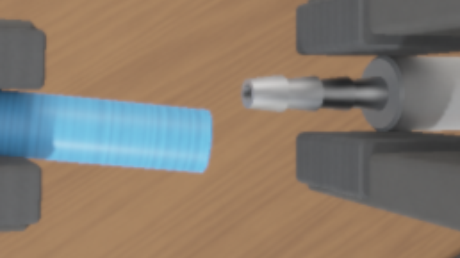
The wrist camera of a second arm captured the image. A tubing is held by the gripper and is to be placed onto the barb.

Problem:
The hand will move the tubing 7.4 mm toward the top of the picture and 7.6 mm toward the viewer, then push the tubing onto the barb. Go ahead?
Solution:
Not yet. Tilt the tubing's rear end 6 degrees toward the bottom of the picture and 14 degrees toward the viewer, pivoting on its leading end. Then make that move, and guide it straight on.

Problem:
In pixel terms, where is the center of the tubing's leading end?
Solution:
(206, 141)

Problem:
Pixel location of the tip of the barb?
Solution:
(247, 93)

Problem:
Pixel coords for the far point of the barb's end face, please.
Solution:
(240, 94)

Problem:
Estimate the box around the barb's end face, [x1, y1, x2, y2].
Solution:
[241, 78, 254, 108]

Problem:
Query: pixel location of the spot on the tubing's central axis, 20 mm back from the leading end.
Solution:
(77, 129)

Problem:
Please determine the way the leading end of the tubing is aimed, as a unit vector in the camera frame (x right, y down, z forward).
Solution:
[0.96, 0.10, 0.26]

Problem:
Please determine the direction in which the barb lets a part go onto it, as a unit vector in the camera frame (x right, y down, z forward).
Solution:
[0.87, 0.00, 0.49]

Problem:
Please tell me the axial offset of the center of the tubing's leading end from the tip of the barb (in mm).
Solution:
3.7 mm

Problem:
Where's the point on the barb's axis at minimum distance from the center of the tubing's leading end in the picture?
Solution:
(225, 93)

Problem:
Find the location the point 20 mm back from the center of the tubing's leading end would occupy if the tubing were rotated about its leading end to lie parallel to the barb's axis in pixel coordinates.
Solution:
(81, 144)

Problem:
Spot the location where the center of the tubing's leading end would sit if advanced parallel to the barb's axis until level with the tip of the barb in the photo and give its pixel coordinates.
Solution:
(226, 140)
